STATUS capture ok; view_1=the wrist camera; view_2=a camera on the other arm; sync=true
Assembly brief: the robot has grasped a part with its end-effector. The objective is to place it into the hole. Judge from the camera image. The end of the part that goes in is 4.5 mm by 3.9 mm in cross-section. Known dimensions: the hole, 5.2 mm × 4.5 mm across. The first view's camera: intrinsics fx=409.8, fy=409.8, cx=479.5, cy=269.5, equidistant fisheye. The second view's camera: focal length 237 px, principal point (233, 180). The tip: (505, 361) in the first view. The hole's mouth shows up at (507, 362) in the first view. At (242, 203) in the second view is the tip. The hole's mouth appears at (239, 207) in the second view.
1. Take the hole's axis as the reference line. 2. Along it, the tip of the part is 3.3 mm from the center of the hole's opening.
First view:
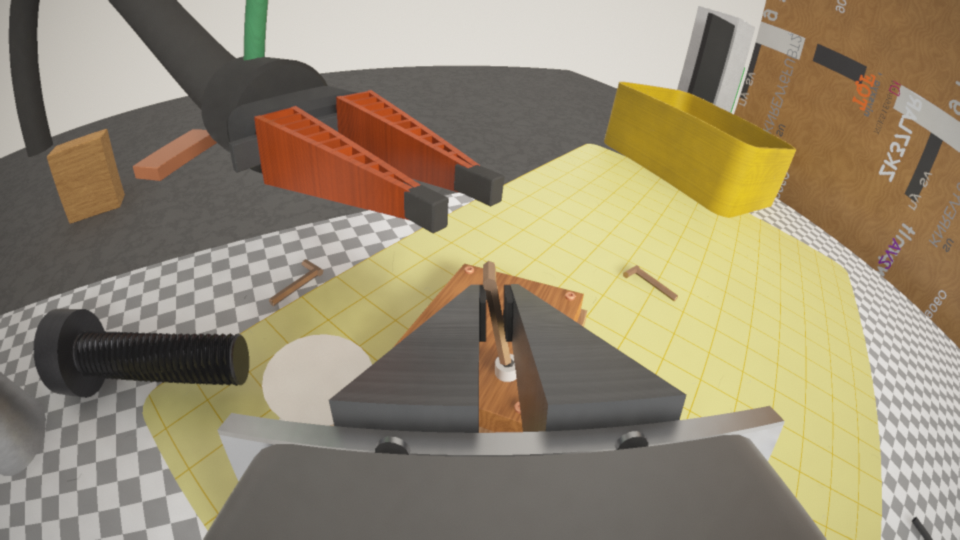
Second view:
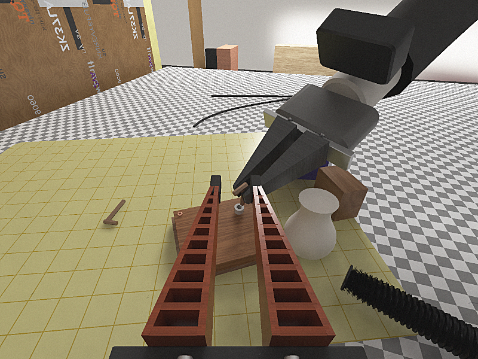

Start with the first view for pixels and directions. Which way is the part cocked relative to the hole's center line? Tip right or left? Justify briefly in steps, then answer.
Tip at (505, 361)
30 mm back along its center line: (490, 286)
If it were straight, that would be at (509, 294)
The difference has a component of 19.7 px left
At about 3.27 px/mm, that's 19.7 / 3.27 = 6.0 mm
Its back end leans asin(6.0 / 30) = 12° that way, so its tip points right
Final answer: Right
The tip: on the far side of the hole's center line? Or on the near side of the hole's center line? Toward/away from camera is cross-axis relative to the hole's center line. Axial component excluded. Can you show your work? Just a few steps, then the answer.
The first view: tip at (505, 361), hole at (507, 362)
The second view: tip at (242, 203), hole at (239, 207)
Let g be the gap along the axis, d the offset away from the first view's camera, and s the offset to the right in the first view
s ≈ -0.8 mm
In the first view it looks 0.2 mm out along the axis: 0.67 g + 0.74 d = 0.2
In the second view it looks 3.1 mm out along the axis: 0.65 g - 0.49 d + 0.58 s = 3.1
Solving: g = 3.4 mm, d = -2.8 mm
Final answer: Near side
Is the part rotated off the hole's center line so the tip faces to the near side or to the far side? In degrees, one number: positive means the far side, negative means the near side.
-9
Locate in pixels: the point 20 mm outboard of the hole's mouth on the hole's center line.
(510, 321)
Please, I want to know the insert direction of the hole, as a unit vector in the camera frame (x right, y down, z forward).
[0.00, 0.82, 0.57]
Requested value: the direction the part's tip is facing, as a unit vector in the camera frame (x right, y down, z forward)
[0.19, 0.89, 0.41]
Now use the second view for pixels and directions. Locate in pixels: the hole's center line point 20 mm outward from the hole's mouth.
(240, 191)
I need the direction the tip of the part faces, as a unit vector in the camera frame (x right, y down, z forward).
[-0.02, 0.53, 0.85]
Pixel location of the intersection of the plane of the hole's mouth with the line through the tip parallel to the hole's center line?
(242, 206)
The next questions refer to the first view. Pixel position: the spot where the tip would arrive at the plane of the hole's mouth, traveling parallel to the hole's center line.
(505, 368)
